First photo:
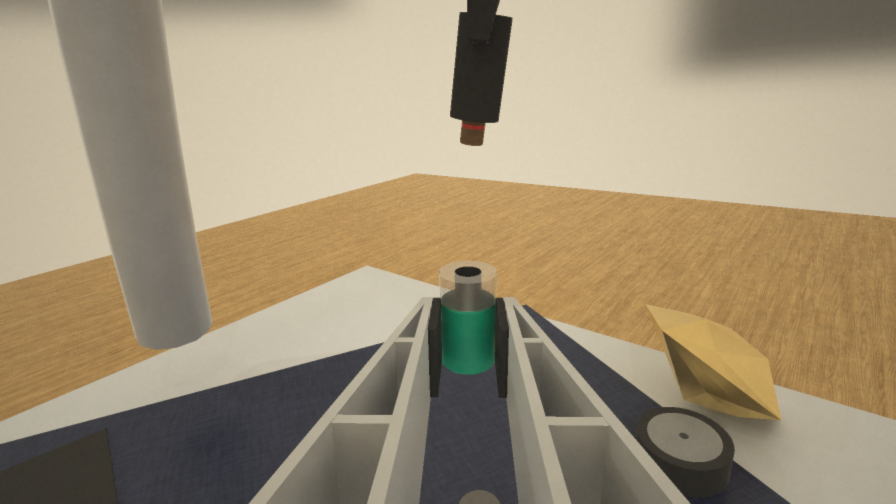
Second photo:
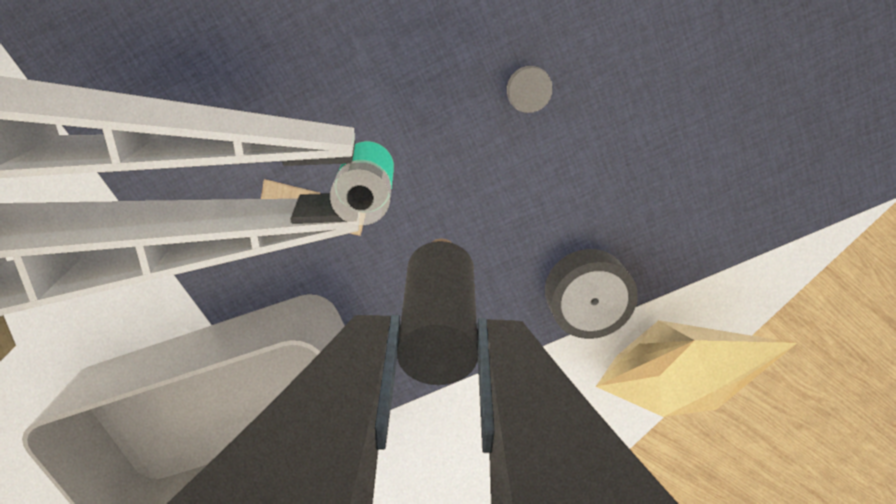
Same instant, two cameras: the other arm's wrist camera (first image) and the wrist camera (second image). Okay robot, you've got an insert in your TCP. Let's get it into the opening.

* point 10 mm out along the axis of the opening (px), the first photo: [467, 230]
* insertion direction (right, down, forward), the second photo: [-0.05, -0.44, 0.90]
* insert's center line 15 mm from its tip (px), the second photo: [439, 300]
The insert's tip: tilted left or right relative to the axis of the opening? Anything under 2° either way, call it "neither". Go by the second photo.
right
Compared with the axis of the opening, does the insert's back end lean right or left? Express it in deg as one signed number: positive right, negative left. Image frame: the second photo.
-2.6
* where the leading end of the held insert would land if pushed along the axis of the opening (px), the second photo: [436, 199]
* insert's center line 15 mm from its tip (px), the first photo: [478, 78]
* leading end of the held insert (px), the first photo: [471, 143]
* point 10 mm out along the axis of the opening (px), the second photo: [355, 214]
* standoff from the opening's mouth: 26.7 mm
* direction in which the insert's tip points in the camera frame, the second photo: [0.01, -0.54, 0.84]
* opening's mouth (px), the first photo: [468, 271]
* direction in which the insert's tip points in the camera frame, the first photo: [-0.10, 0.90, 0.41]
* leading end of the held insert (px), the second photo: [441, 251]
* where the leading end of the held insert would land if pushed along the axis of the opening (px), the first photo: [471, 245]
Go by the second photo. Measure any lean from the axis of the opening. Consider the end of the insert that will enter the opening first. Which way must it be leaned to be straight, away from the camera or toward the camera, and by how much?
Away from the camera, 7.1°
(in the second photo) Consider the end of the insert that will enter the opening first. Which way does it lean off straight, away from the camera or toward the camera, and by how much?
Toward the camera, 7.1°
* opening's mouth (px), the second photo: [360, 198]
